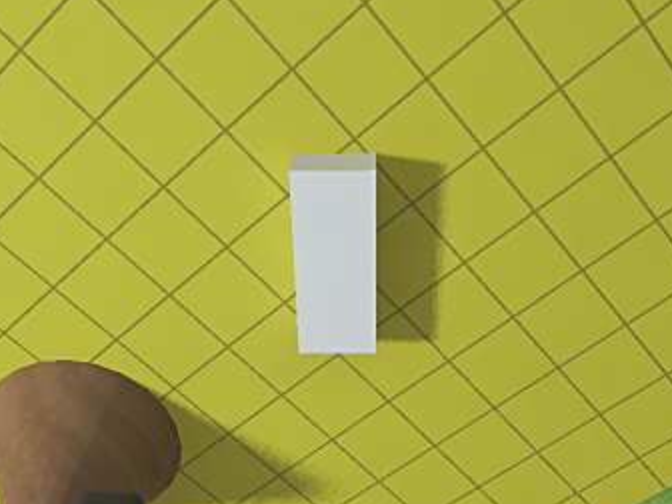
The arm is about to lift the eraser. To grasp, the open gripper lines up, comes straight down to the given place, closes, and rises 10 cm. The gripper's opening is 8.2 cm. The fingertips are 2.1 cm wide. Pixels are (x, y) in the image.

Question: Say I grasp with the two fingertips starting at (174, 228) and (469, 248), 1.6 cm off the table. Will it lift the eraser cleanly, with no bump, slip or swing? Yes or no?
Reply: No
